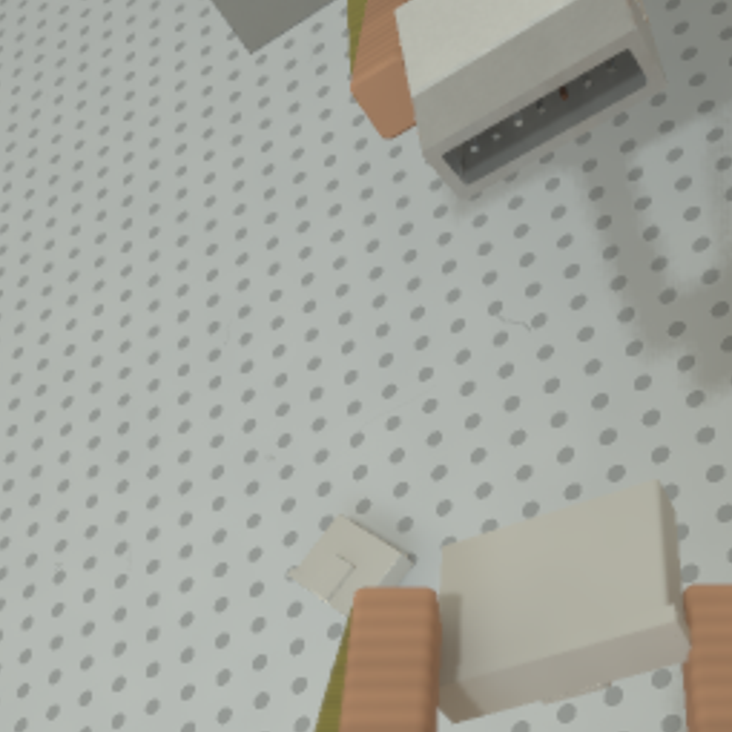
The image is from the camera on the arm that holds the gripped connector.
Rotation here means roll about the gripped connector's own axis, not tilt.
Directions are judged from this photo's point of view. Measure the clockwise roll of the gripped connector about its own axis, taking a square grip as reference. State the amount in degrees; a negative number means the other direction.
-23.5
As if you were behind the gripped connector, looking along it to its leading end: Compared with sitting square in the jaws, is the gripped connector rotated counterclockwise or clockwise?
Counterclockwise
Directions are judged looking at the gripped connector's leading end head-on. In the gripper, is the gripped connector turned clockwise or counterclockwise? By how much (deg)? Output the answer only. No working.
23.5° clockwise
